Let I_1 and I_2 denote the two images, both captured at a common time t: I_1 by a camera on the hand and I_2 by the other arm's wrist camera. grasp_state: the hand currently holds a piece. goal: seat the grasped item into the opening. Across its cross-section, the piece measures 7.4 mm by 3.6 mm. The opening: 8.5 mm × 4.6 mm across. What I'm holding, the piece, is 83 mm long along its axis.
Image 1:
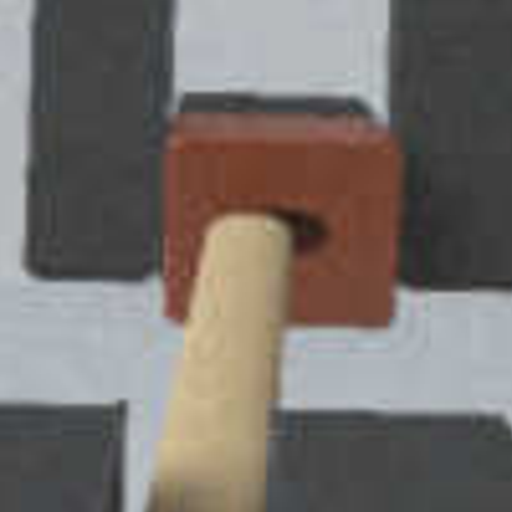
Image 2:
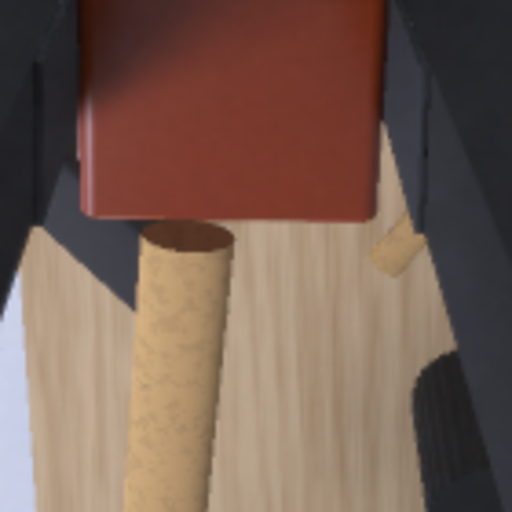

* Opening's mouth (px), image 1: x=283, y=233
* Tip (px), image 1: x=250, y=234
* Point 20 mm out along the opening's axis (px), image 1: x=292, y=278
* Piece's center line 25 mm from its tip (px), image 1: x=235, y=330
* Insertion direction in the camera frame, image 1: [-0.05, -0.14, 0.99]
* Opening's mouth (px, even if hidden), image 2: x=230, y=152
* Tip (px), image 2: x=188, y=235
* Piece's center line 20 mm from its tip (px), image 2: x=173, y=417
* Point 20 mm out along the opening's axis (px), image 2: x=225, y=361
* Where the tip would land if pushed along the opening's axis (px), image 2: x=189, y=159
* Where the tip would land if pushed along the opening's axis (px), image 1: x=248, y=220
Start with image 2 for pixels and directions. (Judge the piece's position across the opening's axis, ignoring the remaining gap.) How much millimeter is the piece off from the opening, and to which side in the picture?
3 mm to the left
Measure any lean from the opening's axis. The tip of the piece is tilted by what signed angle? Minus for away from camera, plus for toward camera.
+6°
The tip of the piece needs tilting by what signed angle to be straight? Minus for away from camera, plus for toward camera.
-6°
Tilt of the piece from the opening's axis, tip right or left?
Right
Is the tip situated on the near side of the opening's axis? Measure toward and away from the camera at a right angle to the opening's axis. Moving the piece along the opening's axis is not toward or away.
Yes
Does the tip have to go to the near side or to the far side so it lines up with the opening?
Far side
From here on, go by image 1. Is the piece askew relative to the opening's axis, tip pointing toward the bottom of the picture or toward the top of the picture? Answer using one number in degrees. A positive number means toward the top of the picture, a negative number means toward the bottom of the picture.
6
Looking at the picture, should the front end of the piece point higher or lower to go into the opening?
lower
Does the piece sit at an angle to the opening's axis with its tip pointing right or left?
Right
